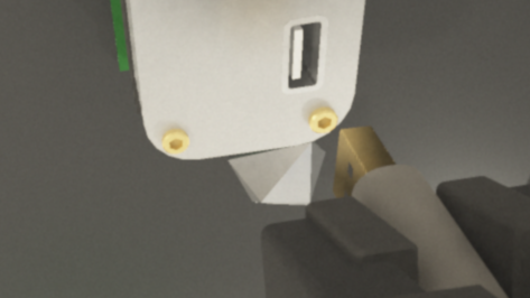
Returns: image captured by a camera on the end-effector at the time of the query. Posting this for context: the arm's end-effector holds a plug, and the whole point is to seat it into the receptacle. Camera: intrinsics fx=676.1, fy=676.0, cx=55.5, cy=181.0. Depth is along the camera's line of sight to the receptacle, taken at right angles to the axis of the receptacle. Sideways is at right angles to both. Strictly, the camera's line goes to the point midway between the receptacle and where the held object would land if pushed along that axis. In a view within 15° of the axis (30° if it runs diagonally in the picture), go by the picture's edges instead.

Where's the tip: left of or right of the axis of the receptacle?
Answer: left

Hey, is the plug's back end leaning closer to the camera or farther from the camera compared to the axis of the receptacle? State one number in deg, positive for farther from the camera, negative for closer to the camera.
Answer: 0

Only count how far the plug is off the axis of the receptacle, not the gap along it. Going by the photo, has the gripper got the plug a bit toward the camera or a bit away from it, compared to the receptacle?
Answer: A bit away from the camera, 3.7 mm.

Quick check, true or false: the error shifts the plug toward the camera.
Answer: False

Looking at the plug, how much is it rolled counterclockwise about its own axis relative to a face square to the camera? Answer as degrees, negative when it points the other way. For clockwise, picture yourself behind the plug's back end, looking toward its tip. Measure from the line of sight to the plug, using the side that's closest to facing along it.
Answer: -27

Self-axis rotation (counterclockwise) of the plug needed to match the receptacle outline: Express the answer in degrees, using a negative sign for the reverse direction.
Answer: +1

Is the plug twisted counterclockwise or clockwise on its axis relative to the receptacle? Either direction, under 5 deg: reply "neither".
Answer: neither

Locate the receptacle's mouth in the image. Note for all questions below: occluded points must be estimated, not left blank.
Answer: [304, 56]

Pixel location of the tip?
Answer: [350, 159]

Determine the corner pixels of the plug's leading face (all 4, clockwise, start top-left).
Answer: [339, 128], [371, 124], [361, 187], [331, 191]

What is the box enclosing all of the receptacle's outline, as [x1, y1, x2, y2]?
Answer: [287, 20, 321, 89]

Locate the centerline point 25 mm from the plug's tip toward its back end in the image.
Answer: [421, 281]

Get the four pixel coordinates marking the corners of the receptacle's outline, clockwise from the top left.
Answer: [290, 25], [321, 20], [317, 85], [287, 89]

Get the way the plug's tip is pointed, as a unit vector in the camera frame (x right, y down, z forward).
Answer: [0.00, -0.62, 0.78]

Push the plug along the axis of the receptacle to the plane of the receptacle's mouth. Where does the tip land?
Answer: [303, 76]
